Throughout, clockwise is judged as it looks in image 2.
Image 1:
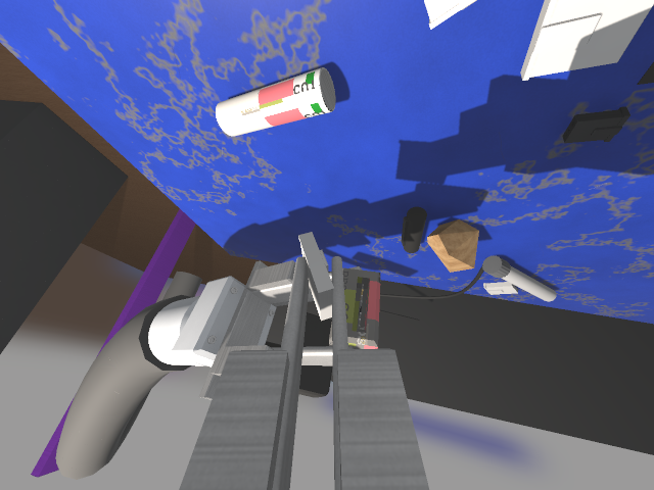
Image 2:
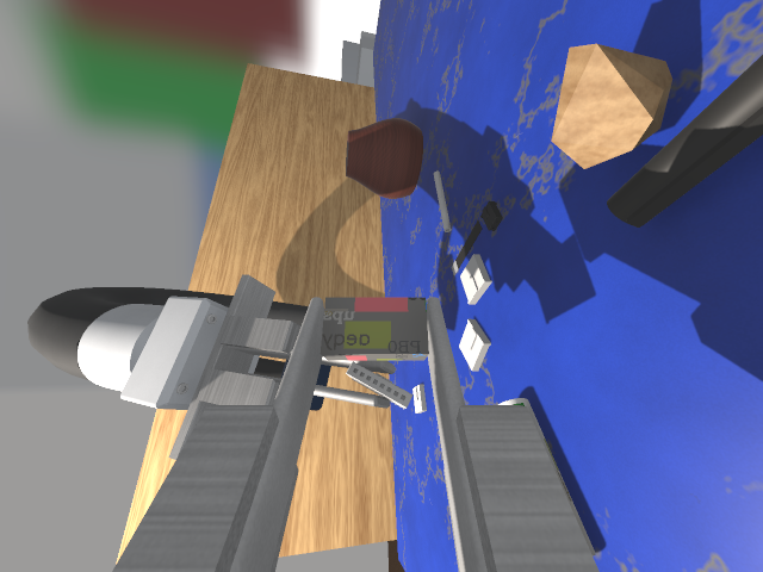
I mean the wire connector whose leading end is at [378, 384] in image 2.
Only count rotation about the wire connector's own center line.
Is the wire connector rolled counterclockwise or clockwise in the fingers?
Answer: clockwise
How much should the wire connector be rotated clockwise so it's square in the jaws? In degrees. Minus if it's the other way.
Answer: -19
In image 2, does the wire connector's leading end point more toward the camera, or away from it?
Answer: toward
